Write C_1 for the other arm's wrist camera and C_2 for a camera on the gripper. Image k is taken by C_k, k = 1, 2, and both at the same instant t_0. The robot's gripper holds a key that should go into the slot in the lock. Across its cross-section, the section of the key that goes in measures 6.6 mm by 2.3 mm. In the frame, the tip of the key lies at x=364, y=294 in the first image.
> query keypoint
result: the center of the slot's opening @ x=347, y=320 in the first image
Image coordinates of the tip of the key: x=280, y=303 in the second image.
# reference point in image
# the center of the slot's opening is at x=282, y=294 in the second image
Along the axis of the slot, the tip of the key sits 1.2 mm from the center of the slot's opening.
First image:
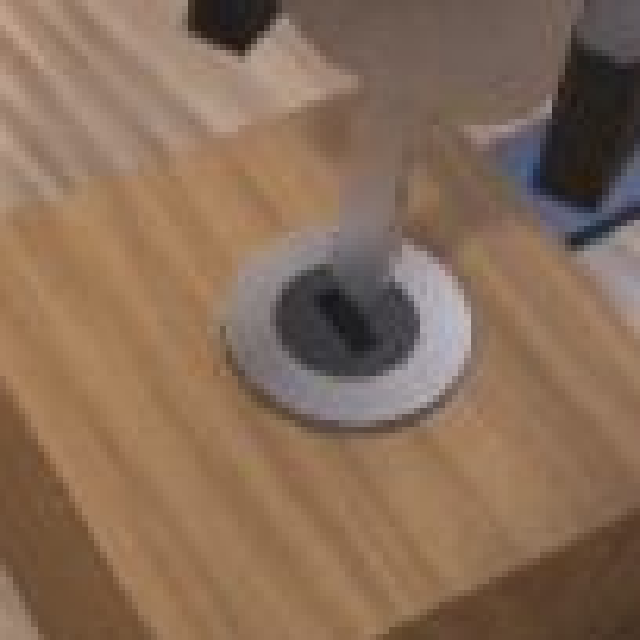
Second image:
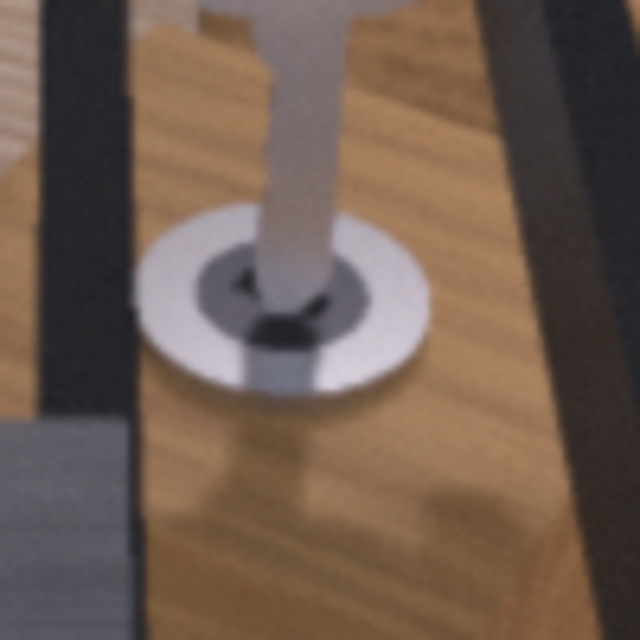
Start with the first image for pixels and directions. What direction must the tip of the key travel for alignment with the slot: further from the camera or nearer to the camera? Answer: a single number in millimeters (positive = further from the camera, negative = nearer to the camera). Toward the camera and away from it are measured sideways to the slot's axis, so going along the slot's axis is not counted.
-2.2
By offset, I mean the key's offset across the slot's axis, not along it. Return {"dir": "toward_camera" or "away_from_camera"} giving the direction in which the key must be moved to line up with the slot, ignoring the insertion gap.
{"dir": "toward_camera"}
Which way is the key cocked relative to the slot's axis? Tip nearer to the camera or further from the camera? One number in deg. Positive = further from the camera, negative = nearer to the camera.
0.0
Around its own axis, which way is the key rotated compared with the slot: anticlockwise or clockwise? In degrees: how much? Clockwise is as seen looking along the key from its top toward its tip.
30.7 degrees anticlockwise
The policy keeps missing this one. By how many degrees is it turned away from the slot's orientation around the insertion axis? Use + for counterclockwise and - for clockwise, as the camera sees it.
30.7°
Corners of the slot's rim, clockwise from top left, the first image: x=311, y=296, x=339, y=285, x=382, y=344, x=354, y=356
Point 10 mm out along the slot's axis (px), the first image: x=360, y=244
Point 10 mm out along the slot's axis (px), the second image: x=288, y=181
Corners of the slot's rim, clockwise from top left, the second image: x=247, y=267, x=335, y=300, x=317, y=321, x=229, y=288
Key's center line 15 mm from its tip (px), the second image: x=290, y=130
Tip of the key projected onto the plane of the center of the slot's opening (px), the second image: x=279, y=315
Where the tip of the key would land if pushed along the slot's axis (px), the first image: x=363, y=303
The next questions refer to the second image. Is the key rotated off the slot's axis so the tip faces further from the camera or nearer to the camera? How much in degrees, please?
0.0 degrees
